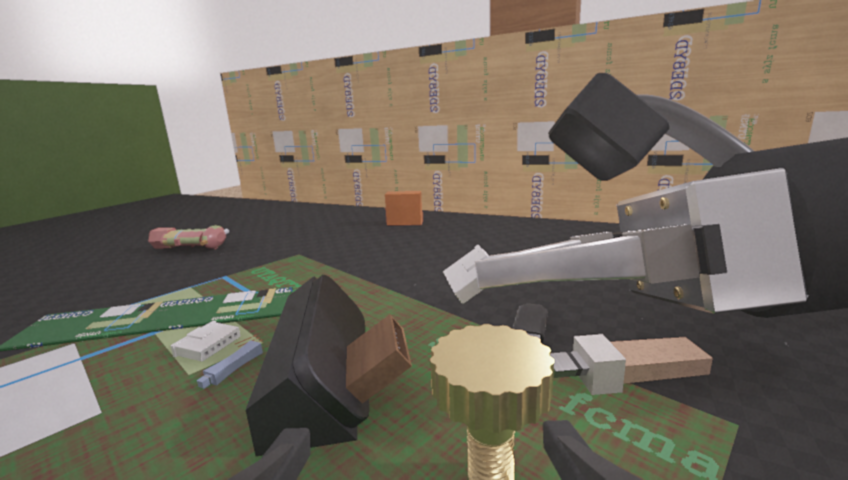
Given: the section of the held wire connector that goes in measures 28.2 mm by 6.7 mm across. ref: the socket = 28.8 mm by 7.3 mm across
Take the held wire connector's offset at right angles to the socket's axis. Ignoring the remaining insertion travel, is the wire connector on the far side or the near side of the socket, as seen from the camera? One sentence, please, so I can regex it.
It is on the far side.

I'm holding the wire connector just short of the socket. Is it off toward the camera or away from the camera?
It's off away from the camera.

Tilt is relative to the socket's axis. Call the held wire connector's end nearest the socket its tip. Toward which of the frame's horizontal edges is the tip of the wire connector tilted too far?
Toward the top edge

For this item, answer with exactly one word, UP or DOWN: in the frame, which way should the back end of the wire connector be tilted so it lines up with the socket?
UP

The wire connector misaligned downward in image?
No

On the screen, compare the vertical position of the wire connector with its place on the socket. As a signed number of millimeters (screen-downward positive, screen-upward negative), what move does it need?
+4 mm

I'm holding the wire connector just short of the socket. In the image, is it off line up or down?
up
